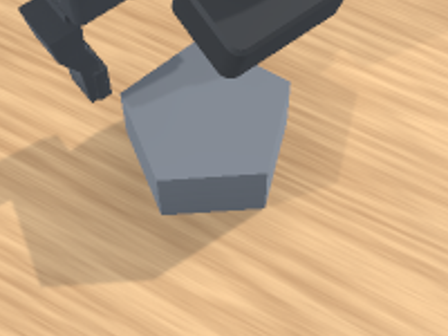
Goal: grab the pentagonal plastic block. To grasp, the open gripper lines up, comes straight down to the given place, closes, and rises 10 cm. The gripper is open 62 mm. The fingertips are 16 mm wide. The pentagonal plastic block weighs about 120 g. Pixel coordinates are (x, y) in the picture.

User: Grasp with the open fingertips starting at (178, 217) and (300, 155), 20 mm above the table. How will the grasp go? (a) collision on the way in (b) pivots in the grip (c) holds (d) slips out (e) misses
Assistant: d
